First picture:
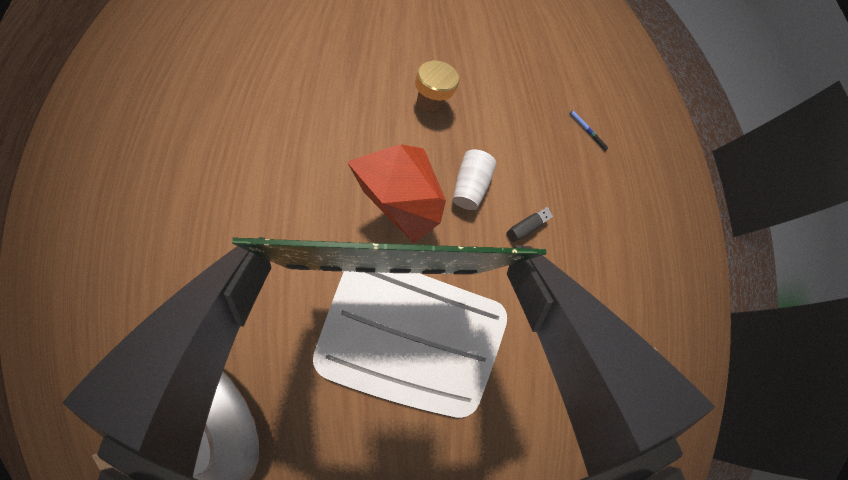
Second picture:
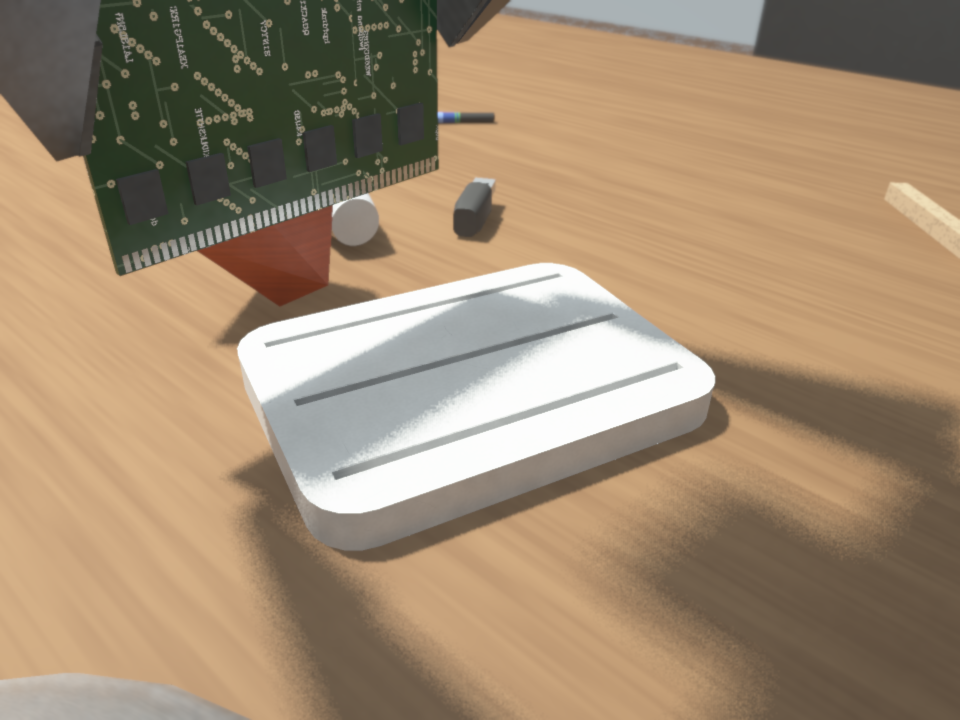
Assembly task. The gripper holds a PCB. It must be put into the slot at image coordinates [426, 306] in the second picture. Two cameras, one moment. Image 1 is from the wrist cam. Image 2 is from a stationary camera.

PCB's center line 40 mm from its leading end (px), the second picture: (280, 29)
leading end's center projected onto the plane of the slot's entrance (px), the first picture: (380, 276)
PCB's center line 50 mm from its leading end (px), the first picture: (392, 253)
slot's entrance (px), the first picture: (431, 295)
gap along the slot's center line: 33 mm
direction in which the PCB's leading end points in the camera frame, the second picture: [-0.02, 0.83, 0.56]
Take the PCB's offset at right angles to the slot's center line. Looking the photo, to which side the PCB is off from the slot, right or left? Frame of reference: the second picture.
Left
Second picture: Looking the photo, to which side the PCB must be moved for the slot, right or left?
Right
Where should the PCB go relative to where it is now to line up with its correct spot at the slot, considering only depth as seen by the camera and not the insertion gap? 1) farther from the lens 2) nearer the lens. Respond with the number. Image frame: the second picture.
1
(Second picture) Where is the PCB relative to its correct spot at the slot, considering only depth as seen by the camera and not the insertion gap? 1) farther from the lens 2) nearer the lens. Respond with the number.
2
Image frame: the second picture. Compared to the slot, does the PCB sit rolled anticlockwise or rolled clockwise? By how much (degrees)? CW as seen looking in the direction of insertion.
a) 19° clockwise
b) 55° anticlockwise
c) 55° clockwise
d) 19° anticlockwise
d
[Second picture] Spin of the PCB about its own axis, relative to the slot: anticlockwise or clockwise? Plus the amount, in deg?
anticlockwise, 19°
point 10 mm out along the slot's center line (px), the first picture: (435, 294)
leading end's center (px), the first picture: (383, 271)
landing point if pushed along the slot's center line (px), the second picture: (317, 333)
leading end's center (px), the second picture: (302, 214)
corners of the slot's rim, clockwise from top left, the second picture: (268, 341), (556, 273), (560, 276), (271, 346)
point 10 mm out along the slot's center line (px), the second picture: (425, 274)
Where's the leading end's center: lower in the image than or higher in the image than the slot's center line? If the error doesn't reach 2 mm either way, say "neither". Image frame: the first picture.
higher
